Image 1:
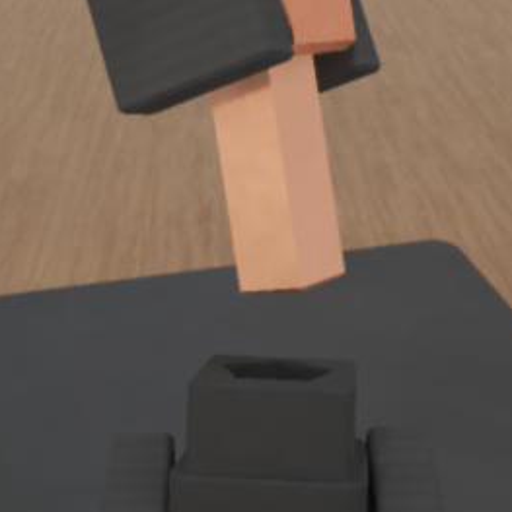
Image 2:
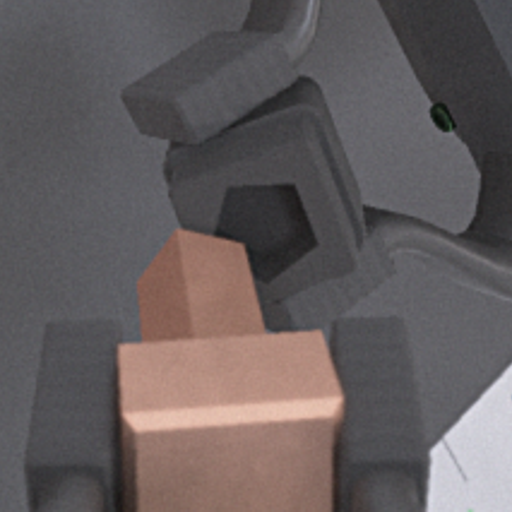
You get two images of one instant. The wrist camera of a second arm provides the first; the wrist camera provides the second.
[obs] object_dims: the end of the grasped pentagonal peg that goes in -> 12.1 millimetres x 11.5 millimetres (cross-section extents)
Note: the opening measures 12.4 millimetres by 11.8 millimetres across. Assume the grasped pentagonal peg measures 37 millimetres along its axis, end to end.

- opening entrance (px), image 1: [277, 370]
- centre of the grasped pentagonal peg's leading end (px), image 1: [290, 283]
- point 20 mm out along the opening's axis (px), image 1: [283, 184]
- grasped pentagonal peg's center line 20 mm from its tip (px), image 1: [263, 110]
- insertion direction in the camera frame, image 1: [-0.03, 1.00, -0.04]
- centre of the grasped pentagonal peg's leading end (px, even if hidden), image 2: [195, 276]
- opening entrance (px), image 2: [263, 229]
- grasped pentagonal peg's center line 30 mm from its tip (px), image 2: [225, 450]
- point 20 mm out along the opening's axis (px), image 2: [259, 301]
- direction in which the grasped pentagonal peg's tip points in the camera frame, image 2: [-0.11, -0.26, 0.96]
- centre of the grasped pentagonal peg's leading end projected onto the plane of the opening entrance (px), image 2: [200, 246]
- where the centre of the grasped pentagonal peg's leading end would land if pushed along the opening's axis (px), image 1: [287, 359]

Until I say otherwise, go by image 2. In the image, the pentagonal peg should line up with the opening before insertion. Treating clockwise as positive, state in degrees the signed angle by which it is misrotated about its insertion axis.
+20.3°

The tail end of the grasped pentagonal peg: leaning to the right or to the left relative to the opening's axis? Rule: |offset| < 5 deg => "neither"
right

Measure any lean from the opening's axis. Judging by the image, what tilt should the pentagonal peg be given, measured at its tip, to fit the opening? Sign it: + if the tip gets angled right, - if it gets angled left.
9.5°

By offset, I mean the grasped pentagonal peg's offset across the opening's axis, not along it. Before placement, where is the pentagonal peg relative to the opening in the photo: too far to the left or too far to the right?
It's too far to the left.

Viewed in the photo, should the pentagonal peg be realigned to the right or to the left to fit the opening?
Right

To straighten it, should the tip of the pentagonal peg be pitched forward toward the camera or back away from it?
The tip should be pitched back away from the camera.

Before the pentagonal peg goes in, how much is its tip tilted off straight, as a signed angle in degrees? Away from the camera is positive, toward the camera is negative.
-6.4°

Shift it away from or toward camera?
Toward

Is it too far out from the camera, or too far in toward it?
Too far out from the camera, 2.9 mm.

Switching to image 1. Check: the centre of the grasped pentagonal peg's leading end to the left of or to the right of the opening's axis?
right

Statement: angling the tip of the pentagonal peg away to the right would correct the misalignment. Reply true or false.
false
